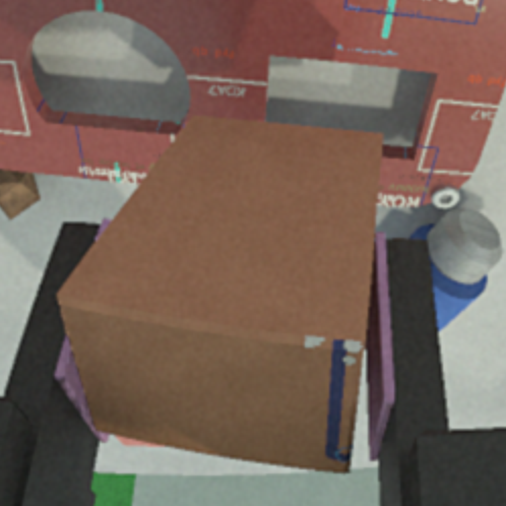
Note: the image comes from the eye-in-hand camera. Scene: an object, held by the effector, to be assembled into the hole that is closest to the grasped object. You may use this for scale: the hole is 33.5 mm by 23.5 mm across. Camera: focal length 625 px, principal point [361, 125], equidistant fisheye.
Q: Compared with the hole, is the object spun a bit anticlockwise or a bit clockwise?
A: anticlockwise

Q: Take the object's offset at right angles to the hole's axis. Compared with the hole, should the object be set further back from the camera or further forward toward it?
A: Further back

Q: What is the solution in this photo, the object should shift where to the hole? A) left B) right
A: B

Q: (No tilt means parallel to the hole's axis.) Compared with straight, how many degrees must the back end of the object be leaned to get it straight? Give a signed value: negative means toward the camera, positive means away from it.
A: +15°

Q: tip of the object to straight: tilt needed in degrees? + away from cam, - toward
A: -15°

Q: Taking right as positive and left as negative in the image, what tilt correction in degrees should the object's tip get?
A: -7°

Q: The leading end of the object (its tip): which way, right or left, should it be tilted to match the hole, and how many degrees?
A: Left, 7°

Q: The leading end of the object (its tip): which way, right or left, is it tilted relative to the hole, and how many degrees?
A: Right, 7°
